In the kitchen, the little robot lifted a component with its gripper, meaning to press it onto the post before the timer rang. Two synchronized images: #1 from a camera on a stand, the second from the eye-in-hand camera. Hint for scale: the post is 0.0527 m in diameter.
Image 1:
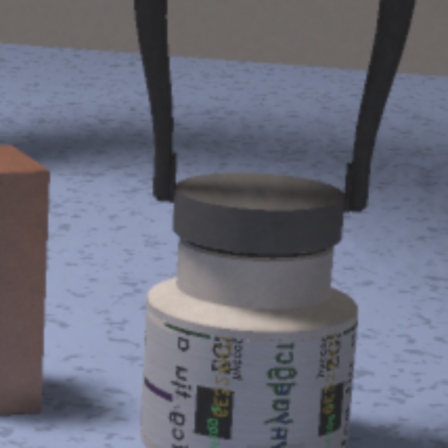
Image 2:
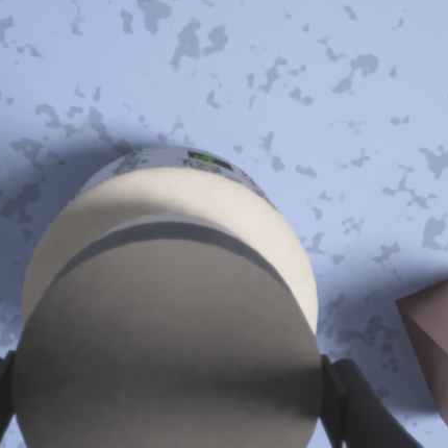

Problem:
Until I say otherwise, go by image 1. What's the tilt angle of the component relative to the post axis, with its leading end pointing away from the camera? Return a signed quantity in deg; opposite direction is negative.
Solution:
0
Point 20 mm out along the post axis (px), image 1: (259, 182)
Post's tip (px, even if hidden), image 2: (169, 352)
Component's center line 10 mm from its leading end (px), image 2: (168, 378)
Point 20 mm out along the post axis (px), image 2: (167, 398)
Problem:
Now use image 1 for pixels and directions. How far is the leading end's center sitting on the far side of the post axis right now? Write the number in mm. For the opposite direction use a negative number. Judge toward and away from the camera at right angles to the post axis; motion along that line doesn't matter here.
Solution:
0.0
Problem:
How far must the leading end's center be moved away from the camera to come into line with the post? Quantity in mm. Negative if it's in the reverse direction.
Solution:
0.0
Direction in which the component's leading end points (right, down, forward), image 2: [-0.02, -0.19, 0.98]
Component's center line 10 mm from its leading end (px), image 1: (258, 205)
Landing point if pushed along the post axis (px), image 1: (256, 239)
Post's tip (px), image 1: (256, 239)
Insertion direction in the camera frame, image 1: [-0.01, 0.96, 0.28]
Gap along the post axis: 2.1 mm
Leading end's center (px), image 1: (256, 233)
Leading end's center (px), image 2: (168, 356)
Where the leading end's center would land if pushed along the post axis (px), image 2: (169, 352)
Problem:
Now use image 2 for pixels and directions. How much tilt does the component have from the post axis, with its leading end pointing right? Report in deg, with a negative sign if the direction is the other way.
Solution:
0
